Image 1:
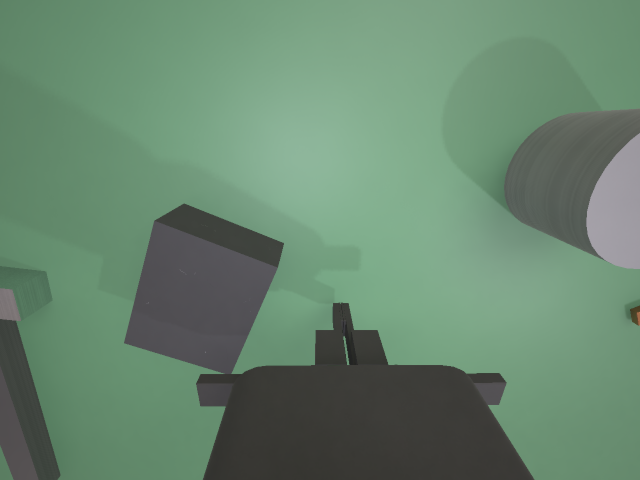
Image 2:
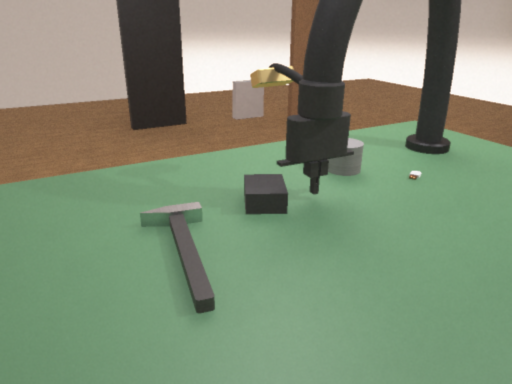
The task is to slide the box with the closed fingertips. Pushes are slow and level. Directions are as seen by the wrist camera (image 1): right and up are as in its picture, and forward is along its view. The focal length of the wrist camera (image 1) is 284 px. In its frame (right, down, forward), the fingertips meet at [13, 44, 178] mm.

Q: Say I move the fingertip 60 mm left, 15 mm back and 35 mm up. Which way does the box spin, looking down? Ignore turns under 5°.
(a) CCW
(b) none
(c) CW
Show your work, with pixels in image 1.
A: The push goes from [340, 309] to [238, 254].
In image 1, it goes mostly left.
The center of mass is at [207, 290]. Projected to the push's height, it's at [212, 284].
The push's line passes above the center of mass.
Pushing left, above the center of mass, turns it counterclockwise.
Answer: a
